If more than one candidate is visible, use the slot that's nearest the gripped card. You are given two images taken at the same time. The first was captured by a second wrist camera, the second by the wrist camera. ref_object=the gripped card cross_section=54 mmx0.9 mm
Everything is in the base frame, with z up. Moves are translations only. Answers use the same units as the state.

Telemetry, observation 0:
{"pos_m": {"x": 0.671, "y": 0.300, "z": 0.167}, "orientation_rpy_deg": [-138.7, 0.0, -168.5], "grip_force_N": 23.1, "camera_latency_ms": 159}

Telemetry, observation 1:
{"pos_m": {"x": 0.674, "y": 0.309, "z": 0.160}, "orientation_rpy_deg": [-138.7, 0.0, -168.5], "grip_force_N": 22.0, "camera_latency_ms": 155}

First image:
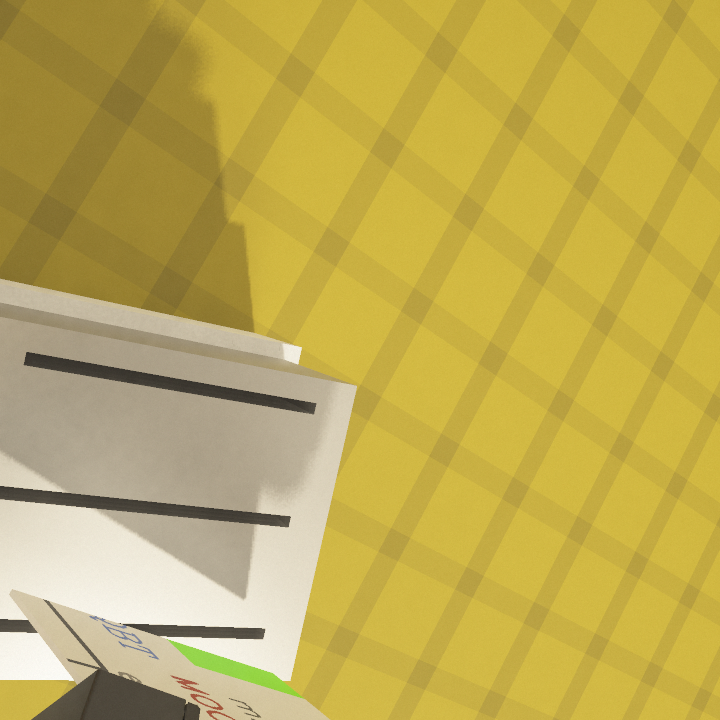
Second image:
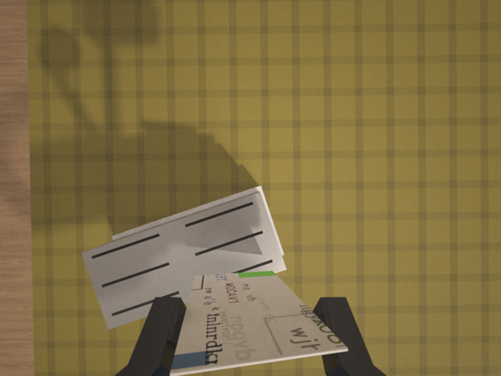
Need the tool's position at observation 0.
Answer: {"x": 0.671, "y": 0.300, "z": 0.167}
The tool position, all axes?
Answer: {"x": 0.674, "y": 0.309, "z": 0.160}
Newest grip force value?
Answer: 22.0 N
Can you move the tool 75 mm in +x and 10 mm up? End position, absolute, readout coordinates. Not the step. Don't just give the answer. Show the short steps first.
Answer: Now at {"x": 0.674, "y": 0.309, "z": 0.160}
Move by {"x": 0.075, "y": 0.000, "z": 0.010}
x: 0.674 + 0.075 = 0.749
y: 0.309 + 0.000 = 0.309
z: 0.160 + 0.010 = 0.170
Answer: {"x": 0.749, "y": 0.309, "z": 0.170}
